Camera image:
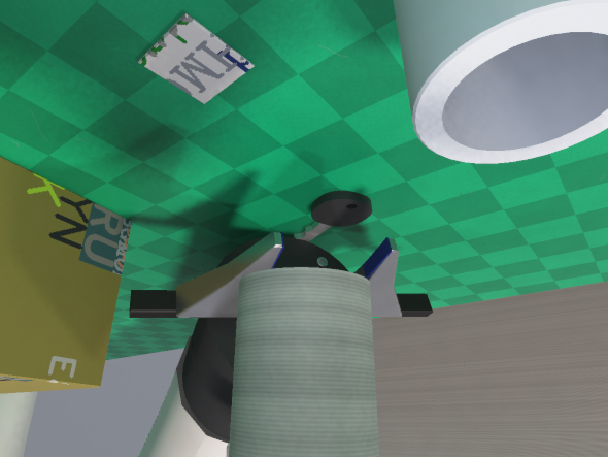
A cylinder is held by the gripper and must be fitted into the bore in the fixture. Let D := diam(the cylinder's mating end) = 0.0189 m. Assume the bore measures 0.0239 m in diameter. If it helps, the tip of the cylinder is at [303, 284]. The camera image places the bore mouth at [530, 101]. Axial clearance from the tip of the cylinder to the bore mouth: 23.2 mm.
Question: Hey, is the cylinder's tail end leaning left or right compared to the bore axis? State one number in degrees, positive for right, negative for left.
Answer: -2
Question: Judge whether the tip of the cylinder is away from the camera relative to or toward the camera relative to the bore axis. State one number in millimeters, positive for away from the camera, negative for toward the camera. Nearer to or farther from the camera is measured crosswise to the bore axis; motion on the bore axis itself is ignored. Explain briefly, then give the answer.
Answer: Tip at [303, 284], bore at [530, 101]
Gap along the axis ≈ 23.2 mm
Pushed straight in, it lands at [302, 153]
Its miss has a component of 7.7 px away from the camera
Scale that way ≈ 3.86 px/mm
Offset = 7.7 / 3.86 = 2.0 mm
=> 2.0
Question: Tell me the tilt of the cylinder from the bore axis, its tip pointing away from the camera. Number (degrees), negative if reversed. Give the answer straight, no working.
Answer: -5
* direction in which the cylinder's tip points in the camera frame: [0.03, -0.92, 0.38]
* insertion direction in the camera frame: [0.02, -0.89, 0.46]
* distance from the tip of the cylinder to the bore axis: 34.6 mm
